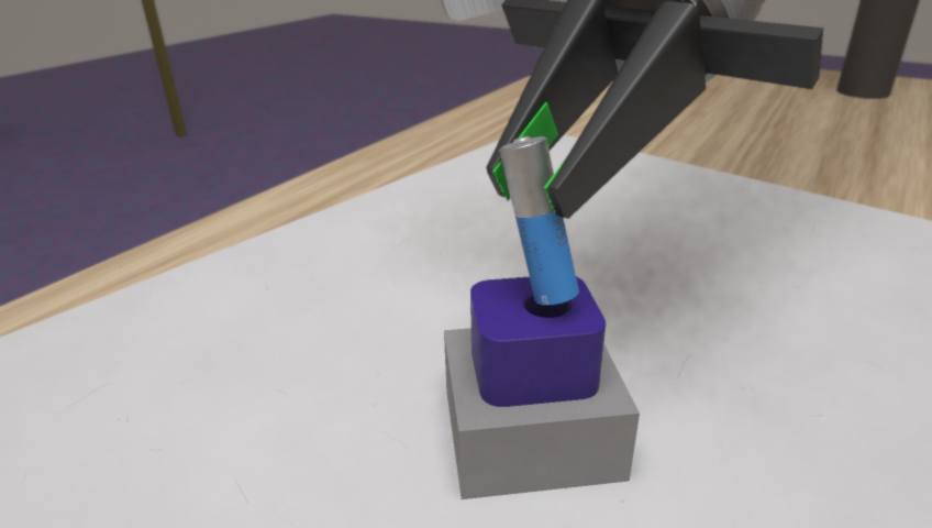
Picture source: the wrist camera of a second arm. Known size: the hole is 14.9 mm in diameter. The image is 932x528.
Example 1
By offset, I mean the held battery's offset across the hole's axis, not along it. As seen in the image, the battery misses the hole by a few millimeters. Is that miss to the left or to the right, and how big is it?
To the right, 3.2 mm

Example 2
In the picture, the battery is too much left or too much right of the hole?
Too much right

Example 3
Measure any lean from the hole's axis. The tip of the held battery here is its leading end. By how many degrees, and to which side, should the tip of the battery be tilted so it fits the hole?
15° to the left

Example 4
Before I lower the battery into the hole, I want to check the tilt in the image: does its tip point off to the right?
Yes

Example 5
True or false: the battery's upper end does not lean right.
true

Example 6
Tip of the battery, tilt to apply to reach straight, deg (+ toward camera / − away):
-10°

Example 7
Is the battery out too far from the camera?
No

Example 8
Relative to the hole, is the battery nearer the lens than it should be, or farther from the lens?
Nearer

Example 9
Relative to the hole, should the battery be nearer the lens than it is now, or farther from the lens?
Farther
